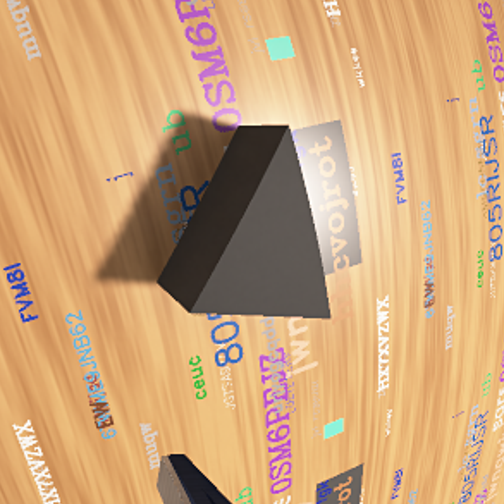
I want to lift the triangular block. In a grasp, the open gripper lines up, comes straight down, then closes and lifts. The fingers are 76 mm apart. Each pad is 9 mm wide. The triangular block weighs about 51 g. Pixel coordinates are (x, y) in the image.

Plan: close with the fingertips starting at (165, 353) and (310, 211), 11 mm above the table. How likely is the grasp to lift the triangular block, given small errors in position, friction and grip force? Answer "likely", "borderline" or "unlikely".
borderline
